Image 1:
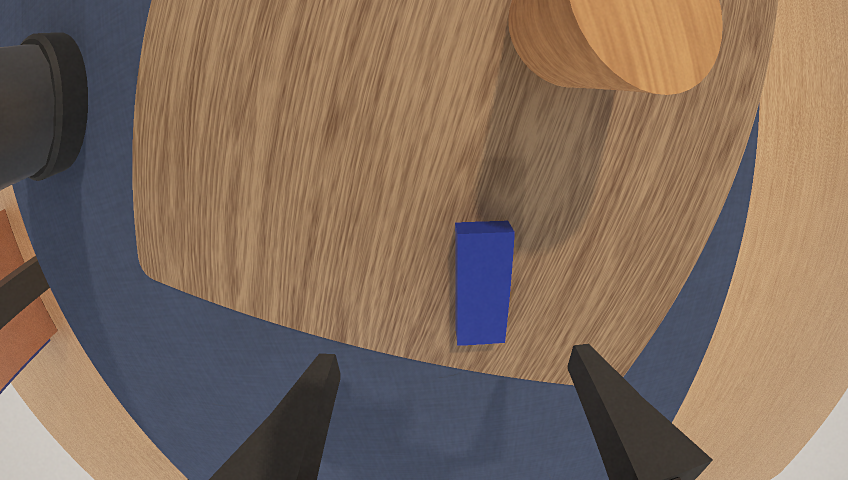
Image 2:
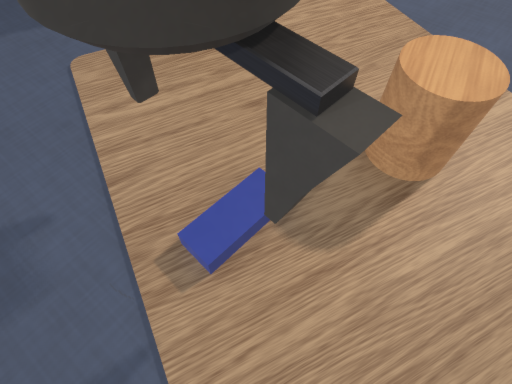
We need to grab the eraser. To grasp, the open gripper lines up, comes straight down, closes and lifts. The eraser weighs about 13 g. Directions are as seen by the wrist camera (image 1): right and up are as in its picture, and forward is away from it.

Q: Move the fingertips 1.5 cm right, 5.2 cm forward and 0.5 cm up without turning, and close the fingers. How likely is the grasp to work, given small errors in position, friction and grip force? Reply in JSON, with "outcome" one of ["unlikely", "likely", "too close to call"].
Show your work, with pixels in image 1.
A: Open fingertips: (394, 318) and (558, 311)
Their height above the table: 0.3 cm
Way in: clear.
The fingers overlap it by 1.0 cm from their tips.
Width at the pads: 2.2 cm
Once gripped, the pads press on it head-on.
Weight: about 13 g
Center of mass: (482, 286), 2.0 cm horizontally from the middle of where it's gripped
The pads can hold that.
Answer: {"outcome": "likely"}
